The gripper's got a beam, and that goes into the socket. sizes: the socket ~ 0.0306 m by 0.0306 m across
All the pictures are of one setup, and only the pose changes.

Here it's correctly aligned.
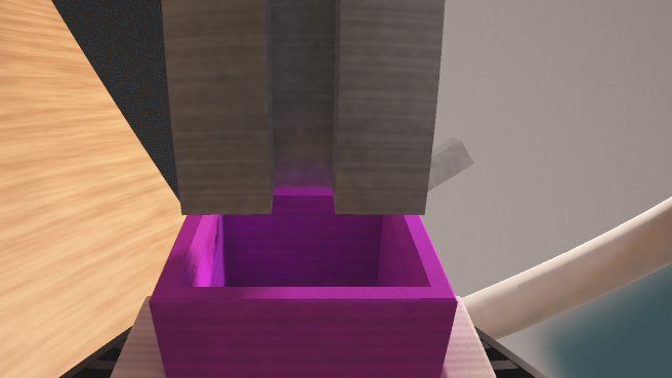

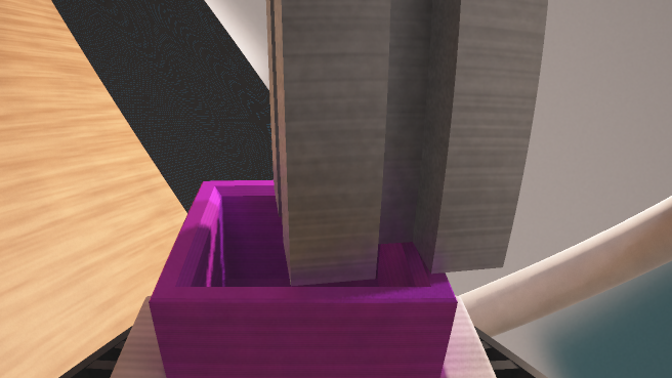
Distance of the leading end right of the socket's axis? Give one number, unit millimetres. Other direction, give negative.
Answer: 11.5

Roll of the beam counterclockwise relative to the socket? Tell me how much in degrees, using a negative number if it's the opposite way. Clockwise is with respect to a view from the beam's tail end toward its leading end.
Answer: 7

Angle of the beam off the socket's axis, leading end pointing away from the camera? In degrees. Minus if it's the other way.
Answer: 2
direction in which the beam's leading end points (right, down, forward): [0.02, 0.82, 0.58]

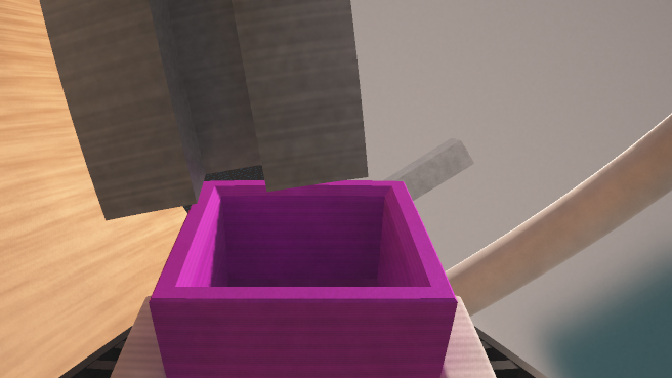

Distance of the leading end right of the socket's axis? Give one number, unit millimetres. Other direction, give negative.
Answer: -9.0

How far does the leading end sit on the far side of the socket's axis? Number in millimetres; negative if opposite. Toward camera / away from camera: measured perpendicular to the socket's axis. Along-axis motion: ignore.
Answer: -4.4

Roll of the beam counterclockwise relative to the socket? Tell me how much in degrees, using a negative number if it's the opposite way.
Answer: 3

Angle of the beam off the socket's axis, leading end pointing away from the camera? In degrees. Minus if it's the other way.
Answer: 1
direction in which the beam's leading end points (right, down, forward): [0.14, 0.81, 0.57]
